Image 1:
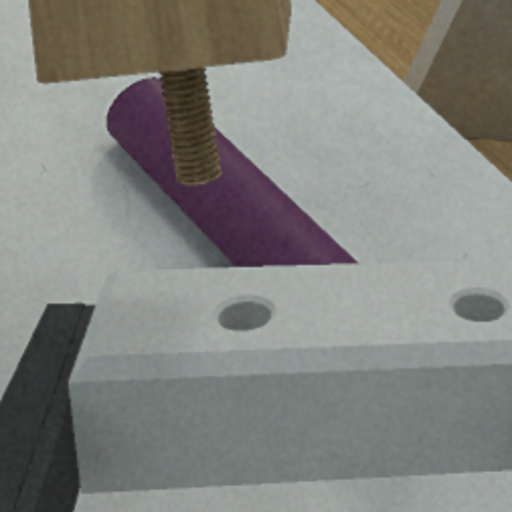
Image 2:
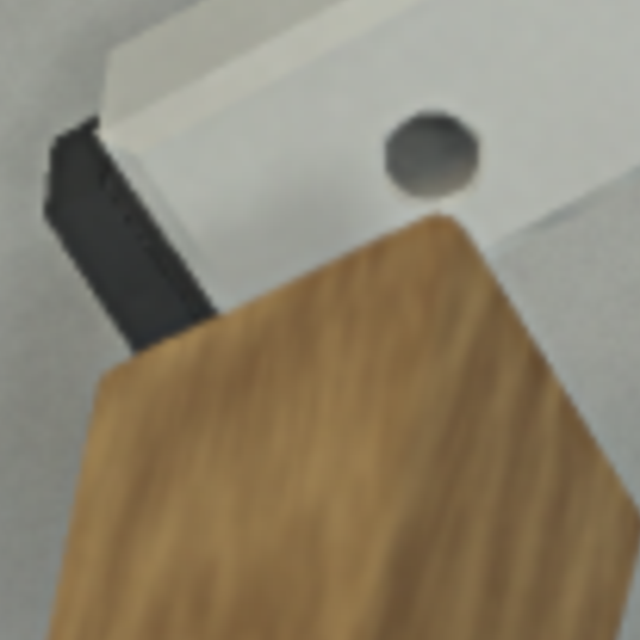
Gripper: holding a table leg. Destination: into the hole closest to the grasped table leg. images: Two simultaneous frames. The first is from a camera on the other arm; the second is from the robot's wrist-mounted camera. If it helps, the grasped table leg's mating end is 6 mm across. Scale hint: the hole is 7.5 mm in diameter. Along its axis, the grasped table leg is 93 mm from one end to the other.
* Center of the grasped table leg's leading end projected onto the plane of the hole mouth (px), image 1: x=207, y=322
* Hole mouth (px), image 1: x=244, y=312
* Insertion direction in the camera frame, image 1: [-0.03, 0.93, 0.36]

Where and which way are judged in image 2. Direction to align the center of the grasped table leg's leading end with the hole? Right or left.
Right

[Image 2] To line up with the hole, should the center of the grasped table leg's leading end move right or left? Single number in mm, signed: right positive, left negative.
3.5
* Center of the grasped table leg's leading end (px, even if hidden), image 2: x=399, y=338

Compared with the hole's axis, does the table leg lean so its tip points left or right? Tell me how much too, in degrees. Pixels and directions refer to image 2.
Right, 7 degrees

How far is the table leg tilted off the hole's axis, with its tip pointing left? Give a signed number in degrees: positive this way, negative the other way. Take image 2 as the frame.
-7
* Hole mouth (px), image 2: x=431, y=159
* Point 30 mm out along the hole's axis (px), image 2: x=447, y=327
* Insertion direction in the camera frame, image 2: [-0.09, -0.40, 0.91]
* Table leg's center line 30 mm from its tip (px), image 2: x=353, y=543
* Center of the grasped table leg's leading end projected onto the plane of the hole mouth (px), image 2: x=391, y=211

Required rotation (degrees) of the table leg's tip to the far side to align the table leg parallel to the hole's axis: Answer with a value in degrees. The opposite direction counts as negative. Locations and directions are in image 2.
-1
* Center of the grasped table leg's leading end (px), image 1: x=199, y=176
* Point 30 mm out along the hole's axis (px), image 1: x=236, y=118
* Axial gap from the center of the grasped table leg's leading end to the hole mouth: 22.7 mm

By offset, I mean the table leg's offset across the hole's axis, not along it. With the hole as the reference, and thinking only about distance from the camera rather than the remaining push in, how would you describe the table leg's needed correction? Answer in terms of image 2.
Closer to the camera

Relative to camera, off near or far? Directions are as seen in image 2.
Far

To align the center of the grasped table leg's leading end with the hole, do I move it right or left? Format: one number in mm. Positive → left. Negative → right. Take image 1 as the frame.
-5.2
